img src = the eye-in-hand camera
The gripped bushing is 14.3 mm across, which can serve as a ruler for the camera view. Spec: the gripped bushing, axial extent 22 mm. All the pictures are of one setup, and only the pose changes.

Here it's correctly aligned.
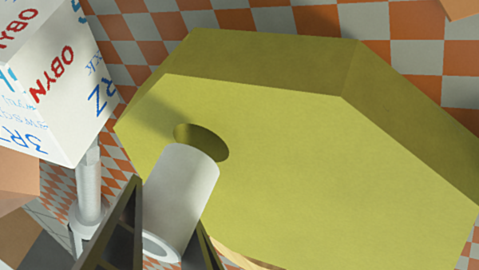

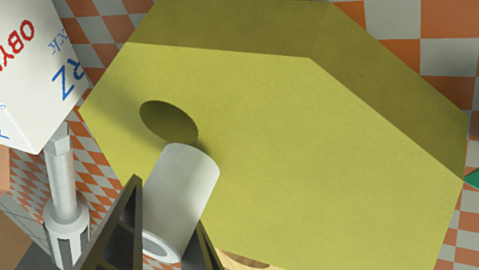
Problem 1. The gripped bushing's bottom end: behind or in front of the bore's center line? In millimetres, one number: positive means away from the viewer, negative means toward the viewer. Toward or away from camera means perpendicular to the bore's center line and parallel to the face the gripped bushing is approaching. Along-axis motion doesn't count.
7
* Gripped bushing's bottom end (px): (190, 162)
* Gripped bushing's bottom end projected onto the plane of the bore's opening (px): (194, 154)
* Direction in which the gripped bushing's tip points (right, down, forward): [0.43, -0.73, 0.53]

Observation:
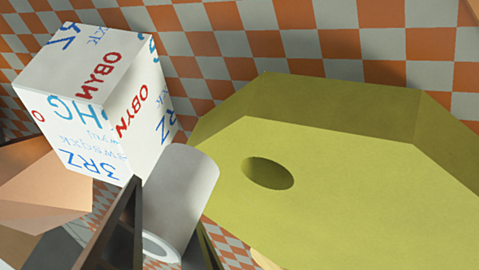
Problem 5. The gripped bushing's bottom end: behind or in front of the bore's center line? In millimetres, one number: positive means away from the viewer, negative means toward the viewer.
-13
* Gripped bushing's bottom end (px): (190, 162)
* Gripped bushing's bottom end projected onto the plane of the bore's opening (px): (211, 121)
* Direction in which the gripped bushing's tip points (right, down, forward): [0.43, -0.73, 0.53]

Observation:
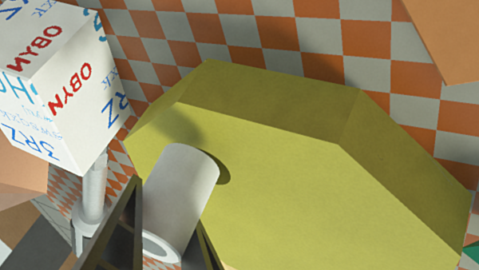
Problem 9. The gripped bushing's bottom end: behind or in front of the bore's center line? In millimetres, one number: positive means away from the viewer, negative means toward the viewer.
-8
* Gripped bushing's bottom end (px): (190, 162)
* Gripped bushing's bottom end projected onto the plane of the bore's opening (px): (201, 146)
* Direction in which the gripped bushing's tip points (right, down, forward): [0.43, -0.73, 0.53]

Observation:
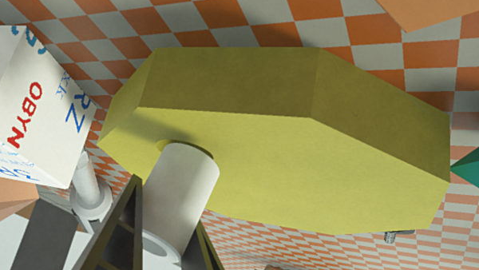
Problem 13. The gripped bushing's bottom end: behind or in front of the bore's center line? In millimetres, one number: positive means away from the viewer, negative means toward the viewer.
-5
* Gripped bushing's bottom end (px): (190, 162)
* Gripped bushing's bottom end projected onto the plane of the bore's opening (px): (194, 147)
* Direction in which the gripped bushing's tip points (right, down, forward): [0.43, -0.73, 0.53]

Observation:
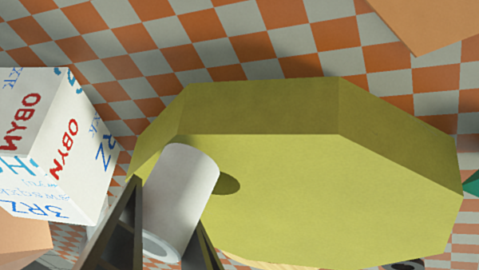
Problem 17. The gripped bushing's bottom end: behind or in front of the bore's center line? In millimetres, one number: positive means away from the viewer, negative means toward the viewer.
-15
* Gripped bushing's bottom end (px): (190, 162)
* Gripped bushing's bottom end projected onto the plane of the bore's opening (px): (193, 150)
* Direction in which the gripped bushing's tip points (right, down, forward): [0.43, -0.73, 0.53]
